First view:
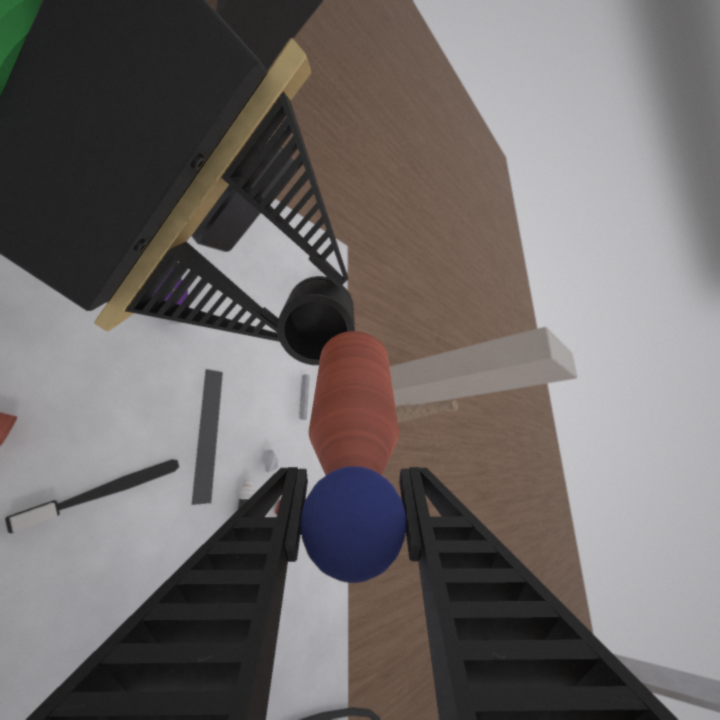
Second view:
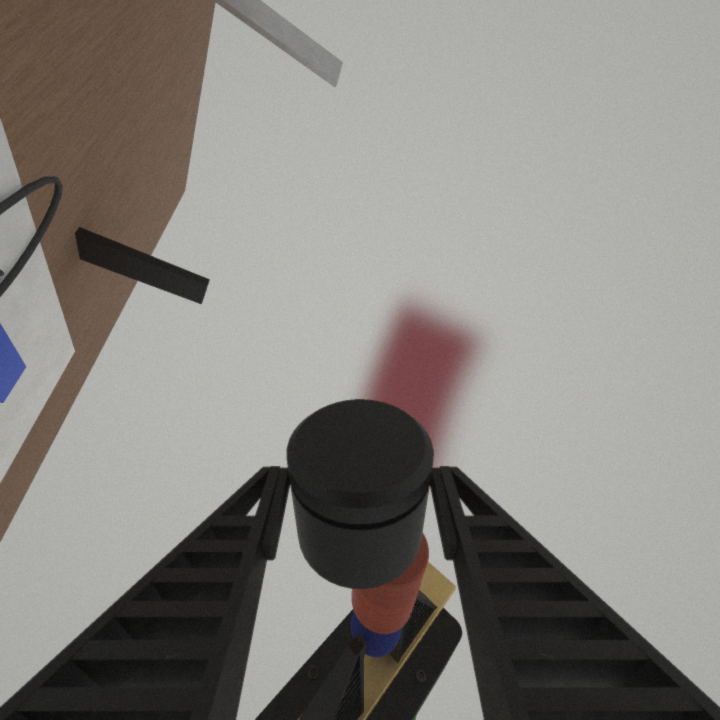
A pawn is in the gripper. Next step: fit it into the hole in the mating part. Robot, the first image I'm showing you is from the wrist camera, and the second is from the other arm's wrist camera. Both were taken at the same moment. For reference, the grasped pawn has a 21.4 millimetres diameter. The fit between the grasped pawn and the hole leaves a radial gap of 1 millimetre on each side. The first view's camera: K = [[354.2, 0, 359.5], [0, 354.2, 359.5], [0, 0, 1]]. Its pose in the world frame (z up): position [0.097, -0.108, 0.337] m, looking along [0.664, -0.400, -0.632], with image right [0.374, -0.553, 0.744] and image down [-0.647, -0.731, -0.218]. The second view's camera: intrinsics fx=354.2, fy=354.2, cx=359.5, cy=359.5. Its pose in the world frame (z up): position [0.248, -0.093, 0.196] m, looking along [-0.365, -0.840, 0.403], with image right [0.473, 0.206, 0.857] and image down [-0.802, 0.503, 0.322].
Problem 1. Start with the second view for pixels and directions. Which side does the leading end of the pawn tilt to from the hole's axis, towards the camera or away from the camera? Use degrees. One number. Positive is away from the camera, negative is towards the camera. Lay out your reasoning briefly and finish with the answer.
Leading end at [393, 545]
50 mm back along its center line: [377, 618]
If it were straight, that would be at [386, 624]
The difference has a component of 5.1 px away from the camera
At about 3.08 px/mm, that's 5.1 / 3.08 = 1.7 mm
Its back end leans asin(1.7 / 50) = 2° that way, so its leading end points towards the camera
=> -2
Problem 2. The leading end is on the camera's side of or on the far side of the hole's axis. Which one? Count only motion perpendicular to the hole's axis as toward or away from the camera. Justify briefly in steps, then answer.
The second view: leading end at [393, 545], hole at [359, 524]
The first view: leading end at [354, 360], hole at [316, 332]
Let g be the gap along the axis, d the offset away from the second view's camera, and s the offset to the right in the second view
s ≈ 9.1 mm
In the second view it looks 5.4 mm out along the axis: 0.56 g - 0.82 d + 0.07 s = 5.4
In the first view it looks 6.3 mm out along the axis: 0.4 g + 0.4 d - 0.83 s = 6.3
Solving: g = 24.0 mm, d = 10.6 mm
=> Far side
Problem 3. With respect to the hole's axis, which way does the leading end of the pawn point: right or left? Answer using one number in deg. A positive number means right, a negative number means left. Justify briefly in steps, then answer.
Leading end at [393, 545]
50 mm back along its center line: [377, 618]
If it were straight, that would be at [386, 624]
The difference has a component of 9.4 px left
At about 2.71 px/mm, that's 9.4 / 2.71 = 3.5 mm
Its back end leans asin(3.5 / 50) = 4° that way, so its leading end points right
=> 4
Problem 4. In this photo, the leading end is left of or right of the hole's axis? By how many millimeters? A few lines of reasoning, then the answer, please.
Leading end at [393, 545], hole at [359, 524]
Gap along the axis ≈ 24.1 mm
Pushed straight in, it lands at [398, 490]
Its miss has a component of 36.4 px right
Scale that way ≈ 4.02 px/mm
Offset = 36.4 / 4.02 = 9.1 mm
=> 9.1 mm right
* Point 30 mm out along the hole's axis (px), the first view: [308, 371]
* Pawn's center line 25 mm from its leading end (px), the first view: [353, 412]
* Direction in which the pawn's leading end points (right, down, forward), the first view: [-0.01, -0.53, 0.85]
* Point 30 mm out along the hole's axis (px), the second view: [359, 590]
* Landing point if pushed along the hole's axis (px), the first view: [353, 330]
